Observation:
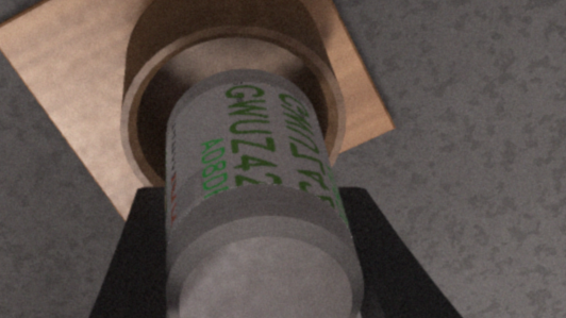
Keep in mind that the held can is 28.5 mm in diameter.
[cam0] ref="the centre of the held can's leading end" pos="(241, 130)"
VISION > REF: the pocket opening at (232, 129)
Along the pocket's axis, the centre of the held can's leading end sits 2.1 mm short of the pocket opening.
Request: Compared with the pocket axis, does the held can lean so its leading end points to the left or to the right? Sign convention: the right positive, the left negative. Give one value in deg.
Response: 0
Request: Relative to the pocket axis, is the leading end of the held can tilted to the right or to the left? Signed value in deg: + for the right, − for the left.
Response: 0
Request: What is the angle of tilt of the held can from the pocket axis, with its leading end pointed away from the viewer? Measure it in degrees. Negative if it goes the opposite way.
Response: 0
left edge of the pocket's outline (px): (137, 142)
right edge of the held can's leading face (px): (305, 122)
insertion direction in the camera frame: [0.01, -0.50, 0.86]
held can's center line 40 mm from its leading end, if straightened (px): (261, 266)
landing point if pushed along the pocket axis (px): (240, 125)
